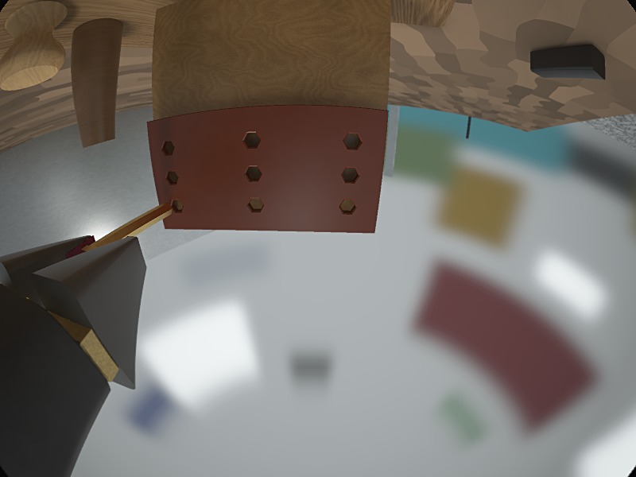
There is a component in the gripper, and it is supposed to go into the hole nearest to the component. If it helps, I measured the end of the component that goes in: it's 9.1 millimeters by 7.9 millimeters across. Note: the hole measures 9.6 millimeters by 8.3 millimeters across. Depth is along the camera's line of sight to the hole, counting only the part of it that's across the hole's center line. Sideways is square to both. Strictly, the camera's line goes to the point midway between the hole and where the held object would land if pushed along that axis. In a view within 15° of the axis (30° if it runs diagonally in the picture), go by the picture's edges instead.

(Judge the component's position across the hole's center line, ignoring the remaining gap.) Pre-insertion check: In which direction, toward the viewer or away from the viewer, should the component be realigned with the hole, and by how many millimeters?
Toward the viewer, 4.8 mm
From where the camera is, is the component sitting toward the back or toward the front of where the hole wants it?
back
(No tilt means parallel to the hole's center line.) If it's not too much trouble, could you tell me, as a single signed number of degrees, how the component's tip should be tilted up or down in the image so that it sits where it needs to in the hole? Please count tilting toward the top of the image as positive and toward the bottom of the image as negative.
+7°
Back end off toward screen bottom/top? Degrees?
Toward screen top, 7°
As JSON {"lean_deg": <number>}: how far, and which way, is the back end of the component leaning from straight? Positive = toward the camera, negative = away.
{"lean_deg": -8}
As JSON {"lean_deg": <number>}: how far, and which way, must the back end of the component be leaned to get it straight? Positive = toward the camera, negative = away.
{"lean_deg": 8}
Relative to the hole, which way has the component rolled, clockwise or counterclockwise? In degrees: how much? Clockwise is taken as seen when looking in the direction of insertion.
0°
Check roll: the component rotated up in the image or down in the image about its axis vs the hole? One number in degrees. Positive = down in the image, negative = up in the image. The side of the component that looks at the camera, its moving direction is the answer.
0
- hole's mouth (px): (176, 206)
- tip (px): (168, 208)
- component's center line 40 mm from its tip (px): (124, 233)
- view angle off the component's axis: 48°
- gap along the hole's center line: 2.8 mm
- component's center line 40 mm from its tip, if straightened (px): (132, 237)
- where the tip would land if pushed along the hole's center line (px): (170, 206)
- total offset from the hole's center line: 5.4 mm
